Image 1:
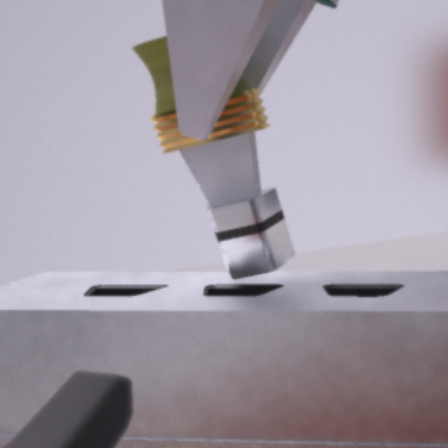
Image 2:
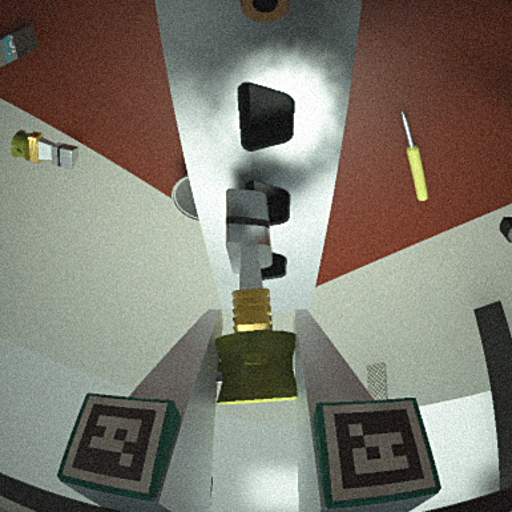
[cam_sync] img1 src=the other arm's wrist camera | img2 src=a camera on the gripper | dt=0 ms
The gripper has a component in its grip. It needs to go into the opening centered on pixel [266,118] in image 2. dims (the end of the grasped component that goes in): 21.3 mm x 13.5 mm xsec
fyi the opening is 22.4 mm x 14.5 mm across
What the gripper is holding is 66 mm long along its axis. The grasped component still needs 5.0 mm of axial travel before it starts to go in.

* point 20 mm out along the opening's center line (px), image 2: x=260, y=149
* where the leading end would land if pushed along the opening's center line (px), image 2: x=249, y=197
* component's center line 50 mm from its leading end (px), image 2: x=256, y=346
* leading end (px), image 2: x=247, y=205

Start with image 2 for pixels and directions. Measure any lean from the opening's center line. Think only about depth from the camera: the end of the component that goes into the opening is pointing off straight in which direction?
Toward the camera

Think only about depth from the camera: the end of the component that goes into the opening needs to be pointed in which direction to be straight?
Away from the camera

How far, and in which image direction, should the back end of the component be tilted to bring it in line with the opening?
10° to the left

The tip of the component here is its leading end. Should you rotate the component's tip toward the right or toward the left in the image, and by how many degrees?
Toward the right, 10°
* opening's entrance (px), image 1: x=361, y=290
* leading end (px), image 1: x=258, y=268
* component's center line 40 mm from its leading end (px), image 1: x=215, y=134
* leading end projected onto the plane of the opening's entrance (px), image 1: x=259, y=285
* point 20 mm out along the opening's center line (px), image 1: x=359, y=219
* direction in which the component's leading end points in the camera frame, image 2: [-0.08, -0.95, 0.29]

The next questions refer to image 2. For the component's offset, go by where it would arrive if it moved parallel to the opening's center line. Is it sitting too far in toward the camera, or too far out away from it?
Too far out away from it
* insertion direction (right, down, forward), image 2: [0.07, -0.88, 0.48]
